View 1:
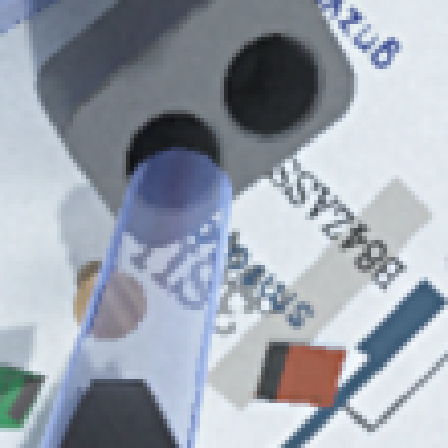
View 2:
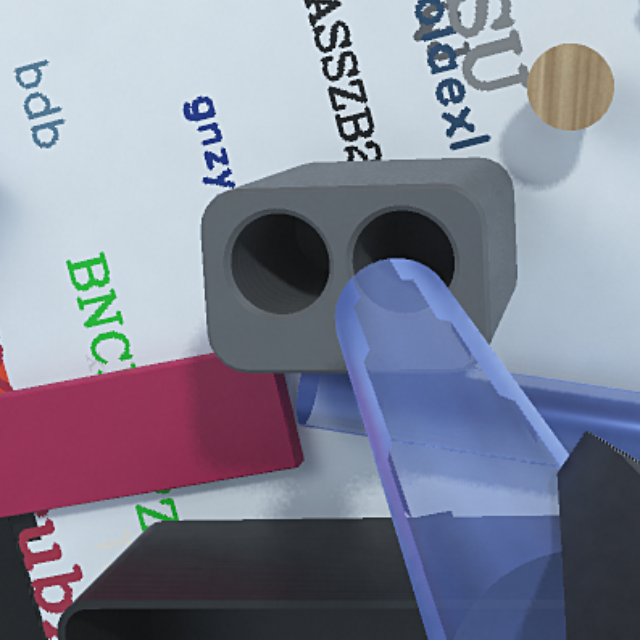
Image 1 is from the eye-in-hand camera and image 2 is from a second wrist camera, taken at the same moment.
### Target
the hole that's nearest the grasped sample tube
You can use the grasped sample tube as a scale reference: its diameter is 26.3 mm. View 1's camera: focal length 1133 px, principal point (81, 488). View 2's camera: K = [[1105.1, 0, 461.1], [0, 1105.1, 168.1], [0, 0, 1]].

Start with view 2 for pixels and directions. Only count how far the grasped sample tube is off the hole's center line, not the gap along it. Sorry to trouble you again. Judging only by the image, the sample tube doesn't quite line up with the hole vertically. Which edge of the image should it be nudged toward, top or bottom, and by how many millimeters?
Top, 4 mm
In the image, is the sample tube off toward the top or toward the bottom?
Bottom
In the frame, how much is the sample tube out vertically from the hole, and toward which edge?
4 mm, toward the bottom edge
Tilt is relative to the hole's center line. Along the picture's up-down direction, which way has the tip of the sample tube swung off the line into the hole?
Upward
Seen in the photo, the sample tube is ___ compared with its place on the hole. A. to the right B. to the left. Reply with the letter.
A
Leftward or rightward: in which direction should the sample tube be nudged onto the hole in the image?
Leftward
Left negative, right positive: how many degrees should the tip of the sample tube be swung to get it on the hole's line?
20°
